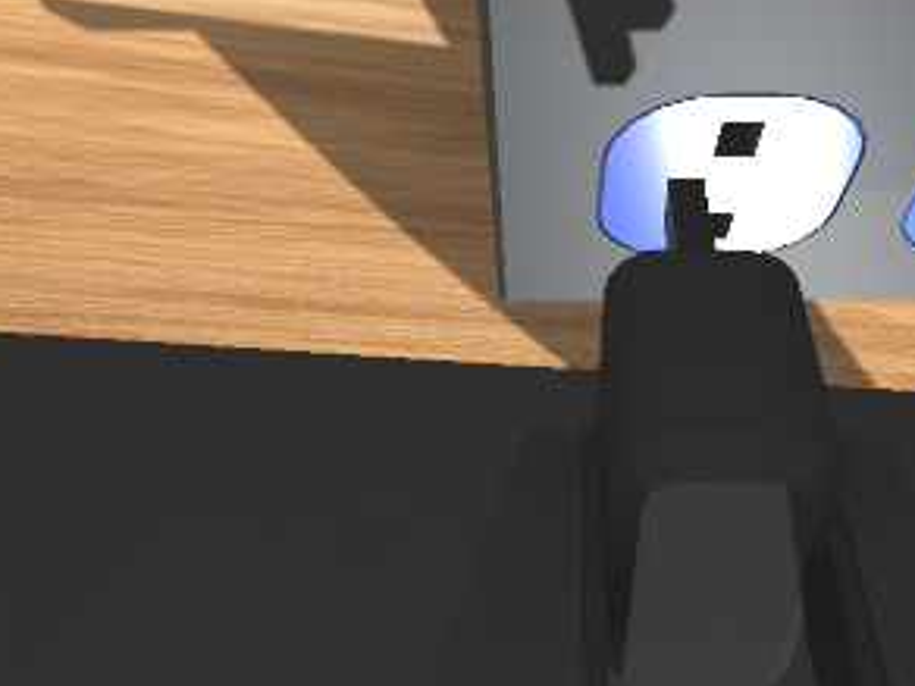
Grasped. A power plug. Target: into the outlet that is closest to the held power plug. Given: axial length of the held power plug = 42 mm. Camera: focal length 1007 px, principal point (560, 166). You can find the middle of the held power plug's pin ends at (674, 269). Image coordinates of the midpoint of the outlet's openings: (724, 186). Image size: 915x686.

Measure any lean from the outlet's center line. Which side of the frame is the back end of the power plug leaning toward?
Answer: Right
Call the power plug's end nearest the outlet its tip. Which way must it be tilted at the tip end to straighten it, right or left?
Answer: right
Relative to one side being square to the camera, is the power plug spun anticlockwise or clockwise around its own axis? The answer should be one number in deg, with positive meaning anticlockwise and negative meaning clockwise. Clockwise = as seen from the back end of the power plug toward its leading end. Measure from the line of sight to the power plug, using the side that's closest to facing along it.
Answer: -10
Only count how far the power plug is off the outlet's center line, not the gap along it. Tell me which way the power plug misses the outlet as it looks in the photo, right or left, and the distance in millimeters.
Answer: Left, 7.3 millimeters
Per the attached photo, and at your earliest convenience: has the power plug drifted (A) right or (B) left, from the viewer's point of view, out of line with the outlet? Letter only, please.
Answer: B
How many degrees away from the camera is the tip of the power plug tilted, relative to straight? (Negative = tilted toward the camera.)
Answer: 21°
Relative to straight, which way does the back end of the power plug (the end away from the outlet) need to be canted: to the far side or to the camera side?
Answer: Far side
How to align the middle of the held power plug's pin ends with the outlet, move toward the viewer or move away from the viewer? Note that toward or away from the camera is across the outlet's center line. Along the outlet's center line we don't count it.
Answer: away
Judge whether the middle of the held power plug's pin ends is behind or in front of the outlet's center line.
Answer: in front
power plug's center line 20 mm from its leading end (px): (689, 400)
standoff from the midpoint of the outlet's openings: 15.5 mm
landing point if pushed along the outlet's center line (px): (665, 160)
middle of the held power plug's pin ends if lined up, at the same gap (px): (737, 292)
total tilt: 21°
